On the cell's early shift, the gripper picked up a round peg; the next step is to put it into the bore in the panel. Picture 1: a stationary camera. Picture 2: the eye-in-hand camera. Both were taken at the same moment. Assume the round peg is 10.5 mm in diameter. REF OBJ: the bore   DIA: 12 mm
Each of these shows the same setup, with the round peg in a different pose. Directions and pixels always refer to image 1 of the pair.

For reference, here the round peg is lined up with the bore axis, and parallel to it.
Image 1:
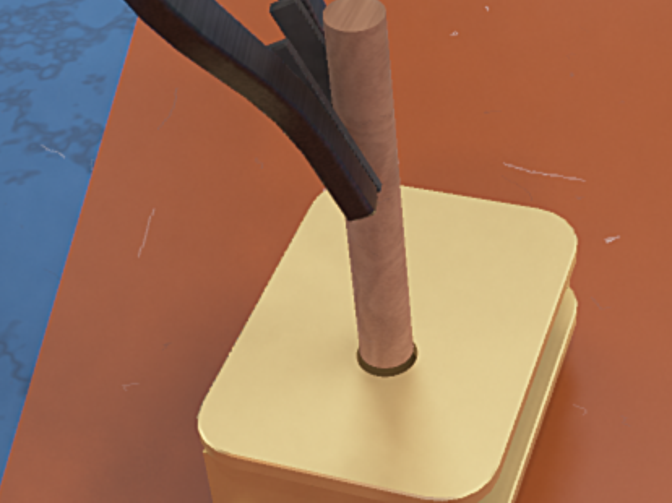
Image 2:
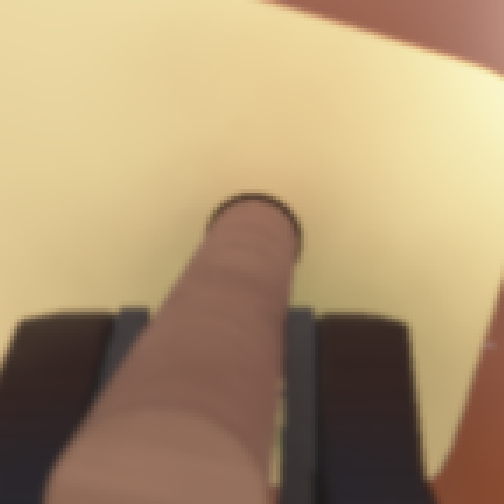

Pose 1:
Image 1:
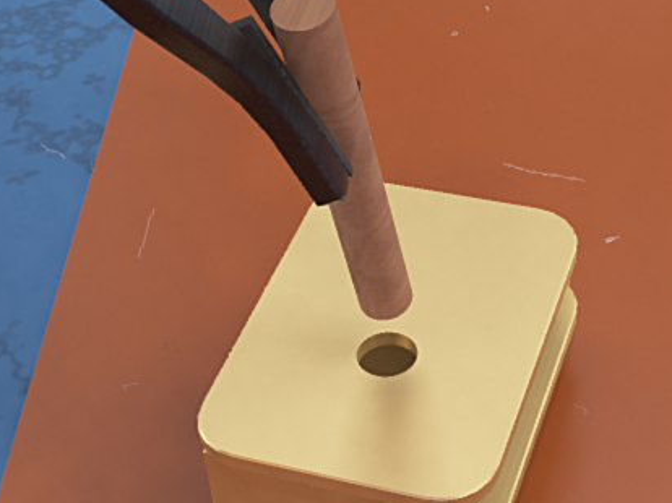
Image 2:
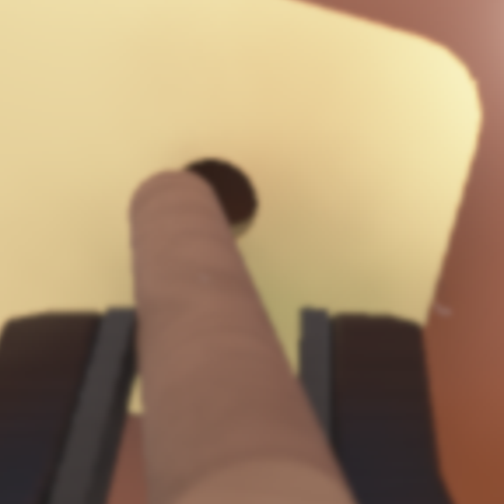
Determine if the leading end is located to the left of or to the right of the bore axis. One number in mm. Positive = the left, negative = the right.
-0.8

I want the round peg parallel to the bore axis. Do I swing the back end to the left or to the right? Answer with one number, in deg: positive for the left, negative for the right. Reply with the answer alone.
-6

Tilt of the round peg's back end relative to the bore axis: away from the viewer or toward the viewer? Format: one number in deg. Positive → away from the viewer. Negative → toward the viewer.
-10

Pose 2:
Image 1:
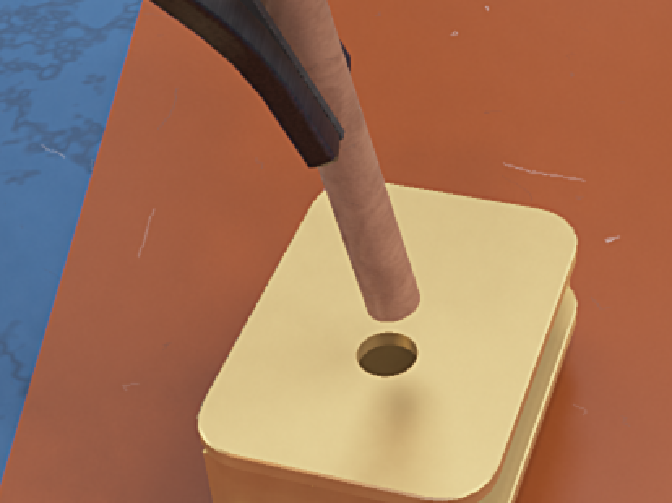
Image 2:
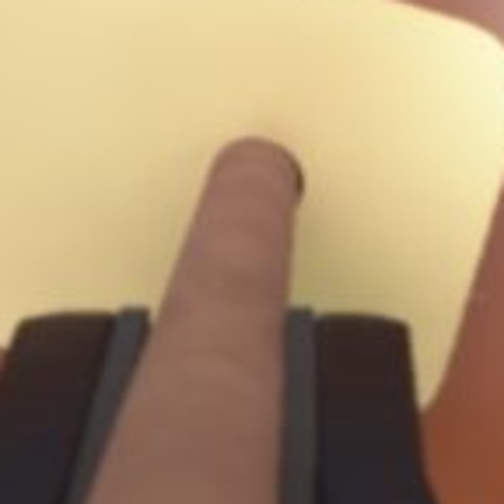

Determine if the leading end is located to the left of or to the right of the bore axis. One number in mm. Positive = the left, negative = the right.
-2.2

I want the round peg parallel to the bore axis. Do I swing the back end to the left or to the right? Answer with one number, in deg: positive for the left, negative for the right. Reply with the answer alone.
-10

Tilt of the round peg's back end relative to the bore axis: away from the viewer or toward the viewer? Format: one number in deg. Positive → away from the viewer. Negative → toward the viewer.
1
